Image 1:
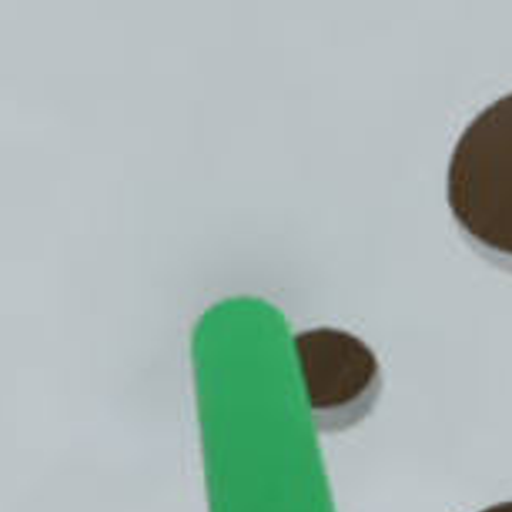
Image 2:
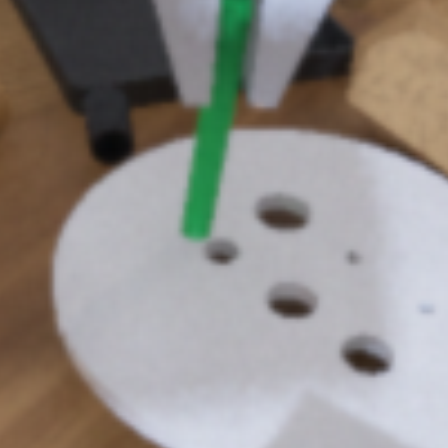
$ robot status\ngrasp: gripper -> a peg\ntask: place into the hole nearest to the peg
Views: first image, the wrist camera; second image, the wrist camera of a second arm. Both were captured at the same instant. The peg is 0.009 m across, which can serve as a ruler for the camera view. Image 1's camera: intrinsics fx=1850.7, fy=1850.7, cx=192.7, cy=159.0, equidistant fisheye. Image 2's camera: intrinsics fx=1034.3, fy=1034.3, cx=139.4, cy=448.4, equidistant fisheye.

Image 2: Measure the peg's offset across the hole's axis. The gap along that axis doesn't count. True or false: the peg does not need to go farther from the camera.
True
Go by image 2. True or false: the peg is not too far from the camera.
False
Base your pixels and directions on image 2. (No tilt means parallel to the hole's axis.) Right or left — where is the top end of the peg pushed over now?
It is pushed over to the right.
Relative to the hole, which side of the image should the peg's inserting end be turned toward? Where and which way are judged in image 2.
Right
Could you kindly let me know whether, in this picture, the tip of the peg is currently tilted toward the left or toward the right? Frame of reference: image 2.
The tip is tilted toward the left.
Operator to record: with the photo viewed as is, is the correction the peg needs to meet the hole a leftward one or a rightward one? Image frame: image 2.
Rightward
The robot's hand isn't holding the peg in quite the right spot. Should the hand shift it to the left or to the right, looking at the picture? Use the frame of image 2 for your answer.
It should shift it to the right.
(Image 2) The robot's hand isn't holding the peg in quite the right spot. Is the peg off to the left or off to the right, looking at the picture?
It's off to the left.
